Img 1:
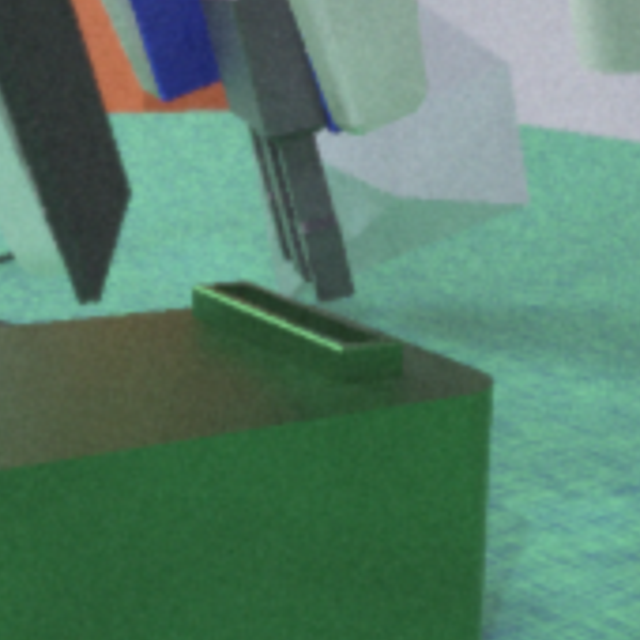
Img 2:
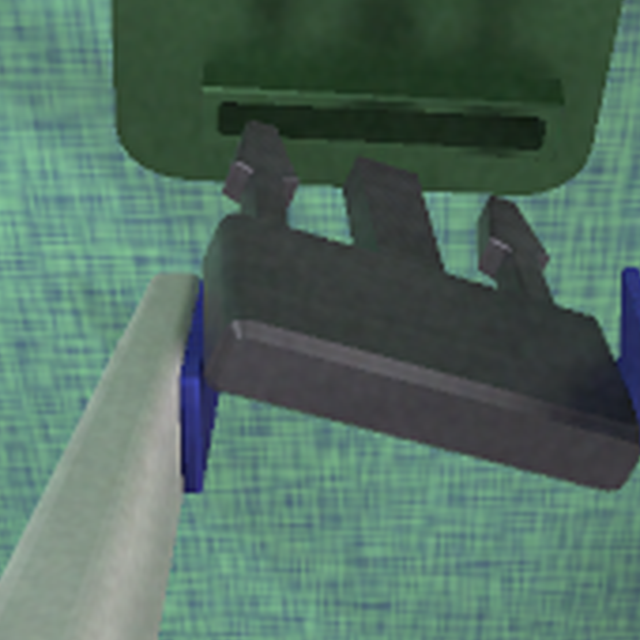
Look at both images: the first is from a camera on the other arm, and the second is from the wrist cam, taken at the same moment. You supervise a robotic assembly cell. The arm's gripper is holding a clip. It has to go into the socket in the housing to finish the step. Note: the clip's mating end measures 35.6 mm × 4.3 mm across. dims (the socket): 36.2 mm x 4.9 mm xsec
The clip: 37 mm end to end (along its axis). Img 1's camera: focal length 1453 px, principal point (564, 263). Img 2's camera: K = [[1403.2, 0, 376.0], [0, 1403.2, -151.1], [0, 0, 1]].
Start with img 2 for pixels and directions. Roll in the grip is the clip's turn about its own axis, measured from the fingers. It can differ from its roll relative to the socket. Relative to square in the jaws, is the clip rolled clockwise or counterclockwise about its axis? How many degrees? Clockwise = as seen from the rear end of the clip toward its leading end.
clockwise, 23 degrees
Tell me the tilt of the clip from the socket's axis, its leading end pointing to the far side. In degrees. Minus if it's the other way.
14
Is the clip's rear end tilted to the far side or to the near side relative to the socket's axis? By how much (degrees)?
near side, 14 degrees
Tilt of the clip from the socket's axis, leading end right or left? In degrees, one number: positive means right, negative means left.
-7
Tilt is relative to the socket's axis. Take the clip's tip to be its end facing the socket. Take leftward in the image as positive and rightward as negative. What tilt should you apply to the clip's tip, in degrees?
-7°
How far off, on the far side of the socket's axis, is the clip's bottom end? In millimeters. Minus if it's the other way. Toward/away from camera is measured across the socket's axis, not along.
3.5
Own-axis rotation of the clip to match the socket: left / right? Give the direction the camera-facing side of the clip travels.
left
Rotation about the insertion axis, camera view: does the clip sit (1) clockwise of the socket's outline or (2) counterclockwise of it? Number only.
1
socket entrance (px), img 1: (291, 310)
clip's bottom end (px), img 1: (316, 274)
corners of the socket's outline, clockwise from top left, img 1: (209, 285), (242, 282), (383, 339), (347, 343)
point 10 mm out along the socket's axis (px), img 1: (292, 233)
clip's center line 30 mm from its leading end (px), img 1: (256, 43)
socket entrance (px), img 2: (381, 126)
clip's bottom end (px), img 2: (379, 178)
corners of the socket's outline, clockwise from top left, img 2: (216, 101), (548, 118), (542, 150), (216, 134)
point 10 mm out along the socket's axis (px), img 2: (382, 194)
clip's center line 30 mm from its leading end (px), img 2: (422, 361)
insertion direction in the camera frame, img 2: [0.00, -0.54, 0.84]
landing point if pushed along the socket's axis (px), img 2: (378, 149)
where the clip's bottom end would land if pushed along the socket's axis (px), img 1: (315, 308)
